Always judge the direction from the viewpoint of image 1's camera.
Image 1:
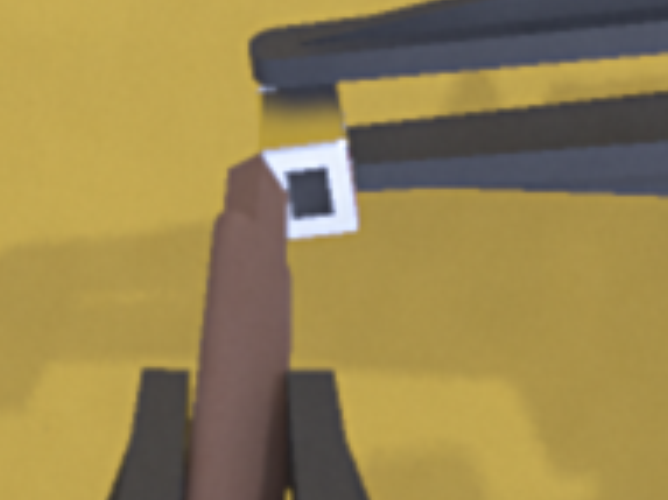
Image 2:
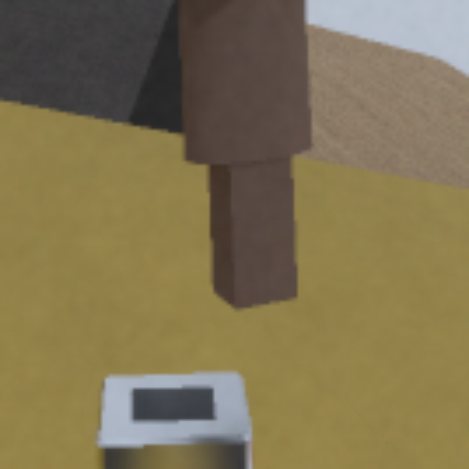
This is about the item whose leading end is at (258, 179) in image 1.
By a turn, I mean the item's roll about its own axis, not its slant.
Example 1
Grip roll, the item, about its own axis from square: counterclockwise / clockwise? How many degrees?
counterclockwise, 31°
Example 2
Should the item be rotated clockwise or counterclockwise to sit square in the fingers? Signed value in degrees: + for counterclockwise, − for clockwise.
-31
